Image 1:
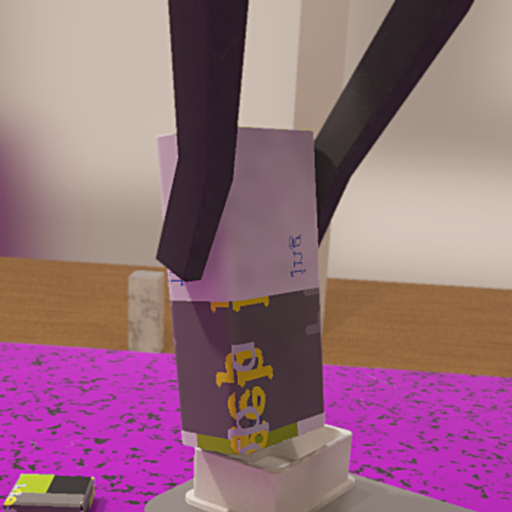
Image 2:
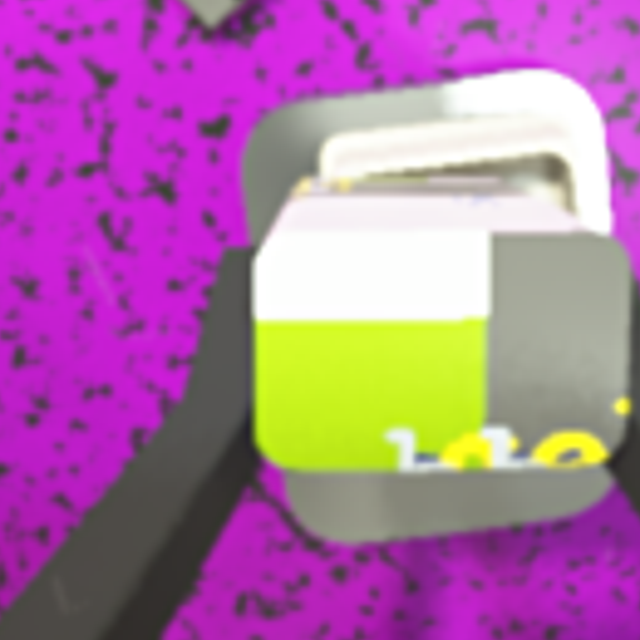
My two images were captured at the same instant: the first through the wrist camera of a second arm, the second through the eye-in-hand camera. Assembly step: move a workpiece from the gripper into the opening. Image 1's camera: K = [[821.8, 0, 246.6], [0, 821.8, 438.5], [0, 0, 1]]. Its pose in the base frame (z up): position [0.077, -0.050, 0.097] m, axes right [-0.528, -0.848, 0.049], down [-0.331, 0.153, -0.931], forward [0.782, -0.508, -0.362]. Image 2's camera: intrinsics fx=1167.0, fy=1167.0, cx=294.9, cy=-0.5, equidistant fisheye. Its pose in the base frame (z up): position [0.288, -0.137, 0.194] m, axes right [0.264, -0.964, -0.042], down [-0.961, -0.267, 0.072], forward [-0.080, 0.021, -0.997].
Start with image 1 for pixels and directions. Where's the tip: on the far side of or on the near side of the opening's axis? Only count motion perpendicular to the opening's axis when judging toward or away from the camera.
Near side

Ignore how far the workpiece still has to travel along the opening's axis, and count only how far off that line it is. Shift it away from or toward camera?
Away

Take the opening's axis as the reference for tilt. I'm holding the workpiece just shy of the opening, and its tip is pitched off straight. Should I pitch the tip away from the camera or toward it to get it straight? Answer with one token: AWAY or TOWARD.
AWAY

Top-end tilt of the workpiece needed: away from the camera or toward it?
The top end needs tilting 6° toward the camera.

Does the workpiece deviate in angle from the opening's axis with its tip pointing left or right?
Right

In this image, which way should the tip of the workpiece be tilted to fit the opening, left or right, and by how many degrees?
Left, 7 degrees

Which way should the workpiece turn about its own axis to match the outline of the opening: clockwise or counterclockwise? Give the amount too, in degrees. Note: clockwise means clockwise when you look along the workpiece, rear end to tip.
7° counterclockwise
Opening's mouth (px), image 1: [276, 438]
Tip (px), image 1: [255, 433]
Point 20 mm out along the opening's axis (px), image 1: [281, 367]
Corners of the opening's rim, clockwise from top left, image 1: [199, 446], [276, 412], [348, 432], [276, 471]
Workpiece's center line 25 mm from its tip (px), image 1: [249, 337]
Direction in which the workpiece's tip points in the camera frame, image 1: [0.06, 0.96, 0.26]
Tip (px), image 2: [402, 251]
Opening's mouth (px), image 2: [465, 236]
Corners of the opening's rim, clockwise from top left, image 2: [341, 176], [571, 146], [583, 292], [359, 321]
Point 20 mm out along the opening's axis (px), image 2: [479, 274]
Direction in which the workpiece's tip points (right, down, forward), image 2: [0.04, 0.08, 1.00]
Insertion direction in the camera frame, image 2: [0.04, -0.07, 1.00]
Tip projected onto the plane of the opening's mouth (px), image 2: [401, 243]
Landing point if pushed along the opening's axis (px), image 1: [254, 449]
